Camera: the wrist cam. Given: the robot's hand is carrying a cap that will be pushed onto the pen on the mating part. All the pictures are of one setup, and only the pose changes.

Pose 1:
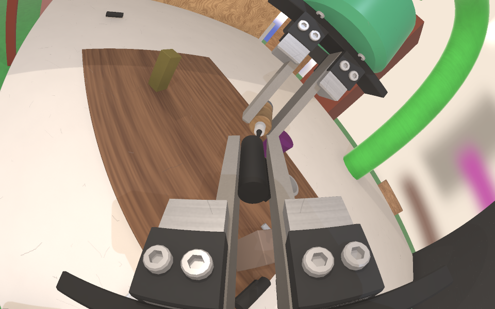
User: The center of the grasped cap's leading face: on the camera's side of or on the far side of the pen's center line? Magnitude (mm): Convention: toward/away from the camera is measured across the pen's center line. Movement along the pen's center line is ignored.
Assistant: 0.5 mm to the far side
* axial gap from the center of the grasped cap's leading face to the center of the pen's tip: 9.7 mm

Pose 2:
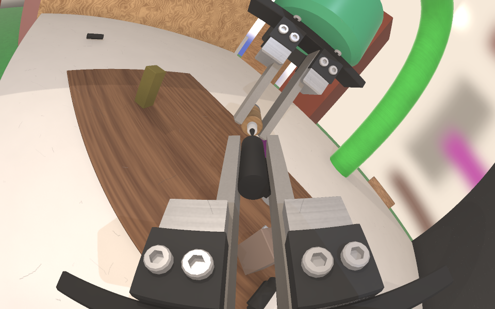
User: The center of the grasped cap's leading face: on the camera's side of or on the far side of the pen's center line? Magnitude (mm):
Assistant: 0.0 mm
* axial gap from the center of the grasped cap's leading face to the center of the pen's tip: 14.9 mm

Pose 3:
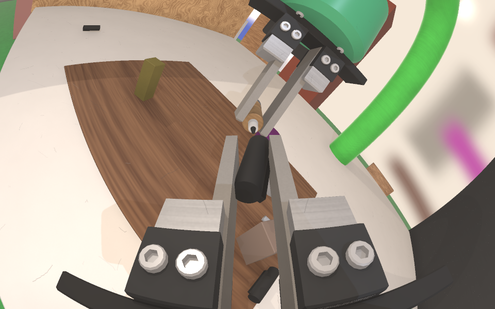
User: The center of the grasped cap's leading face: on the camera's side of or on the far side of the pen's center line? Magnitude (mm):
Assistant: 1.6 mm to the camera's side
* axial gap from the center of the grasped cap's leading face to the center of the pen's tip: 17.0 mm

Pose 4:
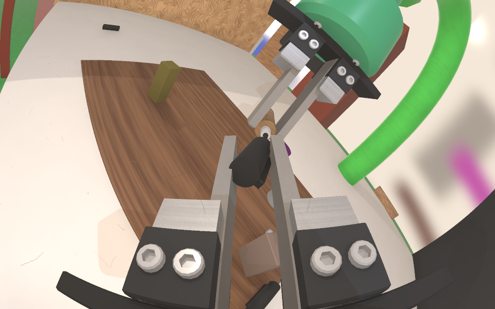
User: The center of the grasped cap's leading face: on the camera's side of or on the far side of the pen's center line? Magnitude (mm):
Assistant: 1.3 mm to the camera's side
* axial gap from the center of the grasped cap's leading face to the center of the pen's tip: 13.5 mm

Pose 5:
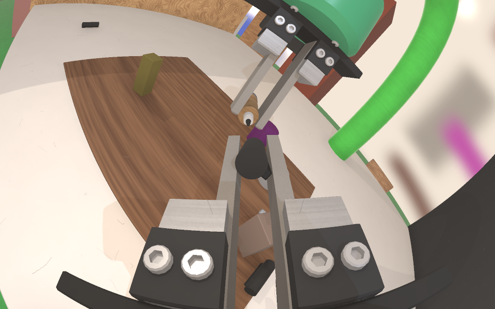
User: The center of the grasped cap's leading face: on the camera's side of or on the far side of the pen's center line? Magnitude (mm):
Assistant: 3.2 mm to the far side
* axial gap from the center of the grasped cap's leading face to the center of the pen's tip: 20.6 mm

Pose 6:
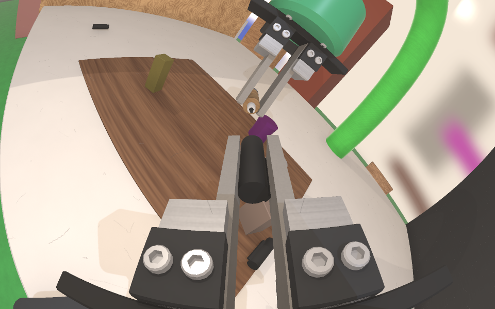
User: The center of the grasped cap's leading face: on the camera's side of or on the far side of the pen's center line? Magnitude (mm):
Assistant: 0.0 mm
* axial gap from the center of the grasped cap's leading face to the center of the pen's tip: 46.3 mm
